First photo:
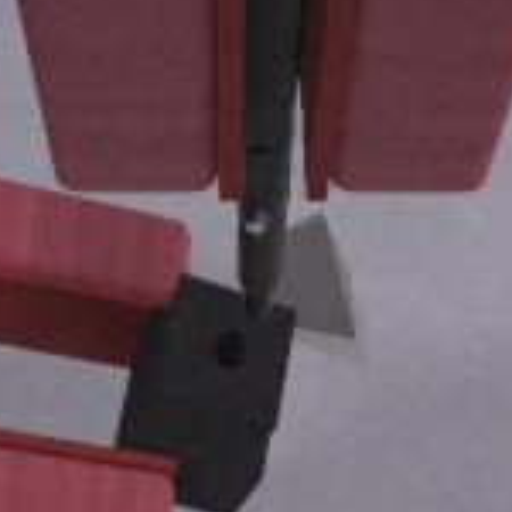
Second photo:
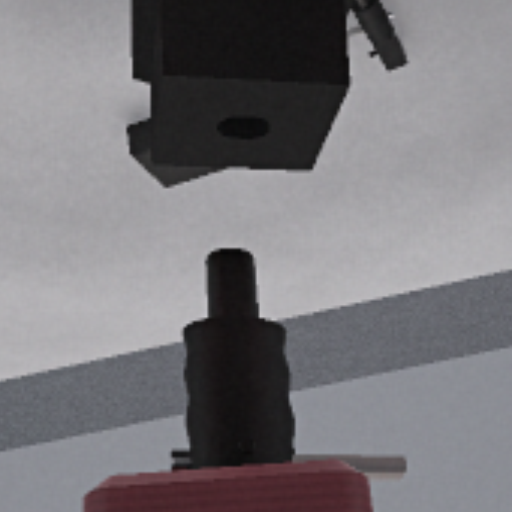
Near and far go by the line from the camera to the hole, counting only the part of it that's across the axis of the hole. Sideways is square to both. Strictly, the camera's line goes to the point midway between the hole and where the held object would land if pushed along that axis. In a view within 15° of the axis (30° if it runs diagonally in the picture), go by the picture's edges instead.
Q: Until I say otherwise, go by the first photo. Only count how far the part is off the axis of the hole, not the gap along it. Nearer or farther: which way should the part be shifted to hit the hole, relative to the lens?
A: Farther
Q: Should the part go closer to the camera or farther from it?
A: Farther
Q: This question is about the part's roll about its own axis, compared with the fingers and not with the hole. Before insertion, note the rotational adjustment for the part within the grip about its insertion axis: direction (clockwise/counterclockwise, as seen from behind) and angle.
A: Counterclockwise, 10°
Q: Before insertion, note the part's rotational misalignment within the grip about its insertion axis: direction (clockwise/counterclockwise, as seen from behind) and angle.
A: Clockwise, 10°
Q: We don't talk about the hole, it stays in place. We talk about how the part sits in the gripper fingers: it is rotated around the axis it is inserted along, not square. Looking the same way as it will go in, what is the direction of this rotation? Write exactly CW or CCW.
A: CW
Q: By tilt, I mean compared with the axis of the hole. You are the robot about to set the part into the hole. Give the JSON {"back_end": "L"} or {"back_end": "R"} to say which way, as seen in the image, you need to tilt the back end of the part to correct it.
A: {"back_end": "R"}
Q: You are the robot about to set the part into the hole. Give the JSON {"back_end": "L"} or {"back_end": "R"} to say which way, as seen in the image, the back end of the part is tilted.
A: {"back_end": "L"}
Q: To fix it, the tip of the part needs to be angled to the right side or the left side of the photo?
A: It needs to be angled to the left side.
